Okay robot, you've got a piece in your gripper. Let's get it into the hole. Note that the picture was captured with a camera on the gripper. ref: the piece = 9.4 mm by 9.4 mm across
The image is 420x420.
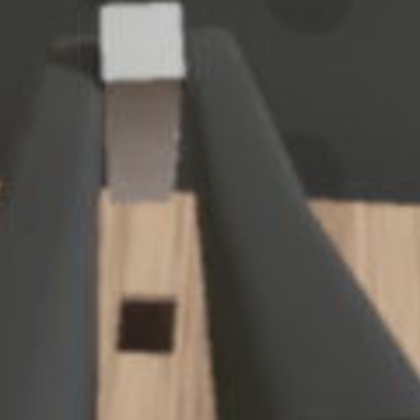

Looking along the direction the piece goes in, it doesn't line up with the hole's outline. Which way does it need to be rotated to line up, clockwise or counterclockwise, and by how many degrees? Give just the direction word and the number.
clockwise 7
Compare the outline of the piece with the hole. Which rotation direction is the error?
Counterclockwise
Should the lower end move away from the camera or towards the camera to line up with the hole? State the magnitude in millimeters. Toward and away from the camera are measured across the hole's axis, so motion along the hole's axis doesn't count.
5 mm towards
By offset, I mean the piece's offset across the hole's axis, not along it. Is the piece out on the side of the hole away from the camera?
Yes
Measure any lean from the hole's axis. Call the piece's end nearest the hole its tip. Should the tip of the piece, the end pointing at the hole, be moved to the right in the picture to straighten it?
Yes
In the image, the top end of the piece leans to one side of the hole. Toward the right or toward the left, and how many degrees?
Toward the right, 2°
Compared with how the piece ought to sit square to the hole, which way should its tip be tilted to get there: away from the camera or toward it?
Toward it
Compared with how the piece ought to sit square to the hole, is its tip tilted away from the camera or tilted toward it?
Away from the camera
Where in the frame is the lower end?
[139, 172]
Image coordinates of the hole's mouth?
[146, 323]
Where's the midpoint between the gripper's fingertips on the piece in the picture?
[140, 46]
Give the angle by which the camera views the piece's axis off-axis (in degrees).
19
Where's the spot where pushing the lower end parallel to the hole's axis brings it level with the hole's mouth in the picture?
[149, 296]
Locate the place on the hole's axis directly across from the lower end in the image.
[135, 203]
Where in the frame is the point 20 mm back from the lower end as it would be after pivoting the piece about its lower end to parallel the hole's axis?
[134, 110]
